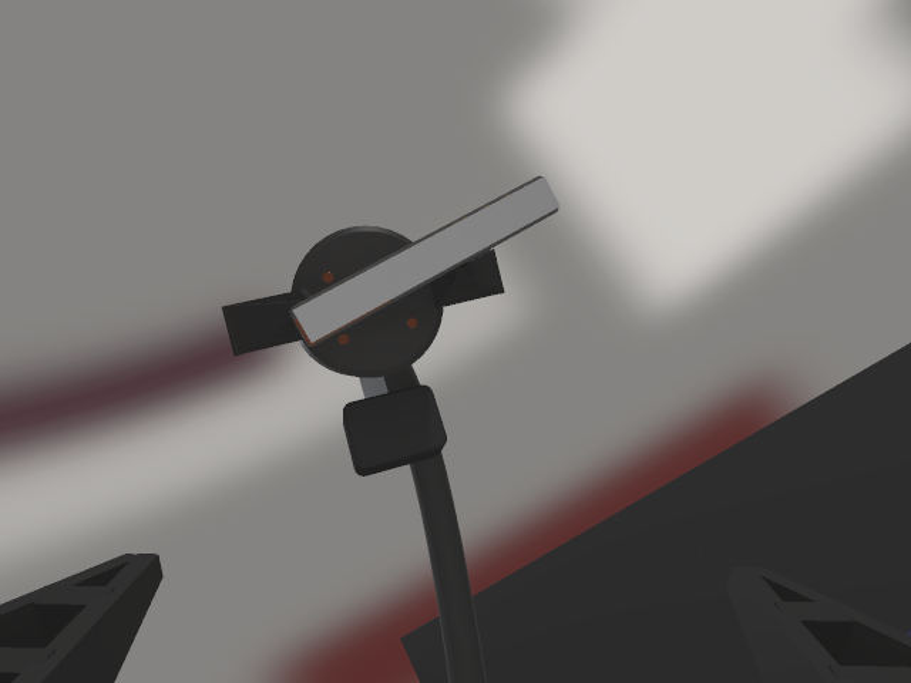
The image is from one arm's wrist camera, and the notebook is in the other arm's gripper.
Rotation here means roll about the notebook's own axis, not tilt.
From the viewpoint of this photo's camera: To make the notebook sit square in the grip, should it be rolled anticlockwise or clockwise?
Clockwise
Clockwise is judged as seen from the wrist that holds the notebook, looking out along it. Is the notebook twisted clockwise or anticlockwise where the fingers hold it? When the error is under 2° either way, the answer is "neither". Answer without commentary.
Clockwise
